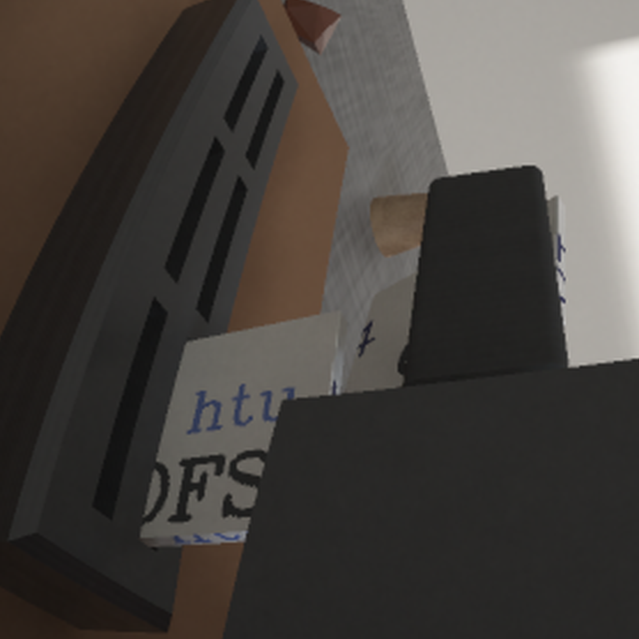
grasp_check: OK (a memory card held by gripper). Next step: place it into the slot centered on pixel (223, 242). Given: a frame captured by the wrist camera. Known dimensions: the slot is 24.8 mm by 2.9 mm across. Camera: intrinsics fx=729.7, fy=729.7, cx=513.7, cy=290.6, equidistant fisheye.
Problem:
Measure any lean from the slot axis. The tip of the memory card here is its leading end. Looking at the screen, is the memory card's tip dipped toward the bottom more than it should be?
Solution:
Yes
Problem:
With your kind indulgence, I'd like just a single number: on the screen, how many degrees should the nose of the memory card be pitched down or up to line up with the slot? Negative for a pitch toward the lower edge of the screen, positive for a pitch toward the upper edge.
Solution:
+15°
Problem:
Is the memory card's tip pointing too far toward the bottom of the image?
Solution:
Yes
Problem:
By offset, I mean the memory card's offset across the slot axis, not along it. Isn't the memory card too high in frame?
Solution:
No
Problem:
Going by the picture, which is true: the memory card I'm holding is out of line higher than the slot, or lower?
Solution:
lower
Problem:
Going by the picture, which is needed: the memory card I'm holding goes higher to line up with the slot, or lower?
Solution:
higher
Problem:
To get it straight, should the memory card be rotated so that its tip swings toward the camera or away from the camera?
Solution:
Toward the camera
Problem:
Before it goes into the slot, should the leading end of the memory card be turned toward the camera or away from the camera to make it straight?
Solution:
toward
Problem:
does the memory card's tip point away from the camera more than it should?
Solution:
yes
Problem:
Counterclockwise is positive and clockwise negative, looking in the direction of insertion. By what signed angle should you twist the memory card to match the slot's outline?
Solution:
+11°
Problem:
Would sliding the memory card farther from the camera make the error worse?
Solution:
Yes
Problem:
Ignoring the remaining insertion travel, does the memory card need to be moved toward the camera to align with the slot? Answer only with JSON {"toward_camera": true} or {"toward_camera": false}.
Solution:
{"toward_camera": true}
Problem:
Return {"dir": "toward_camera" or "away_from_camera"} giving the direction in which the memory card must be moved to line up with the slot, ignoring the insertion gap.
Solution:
{"dir": "toward_camera"}
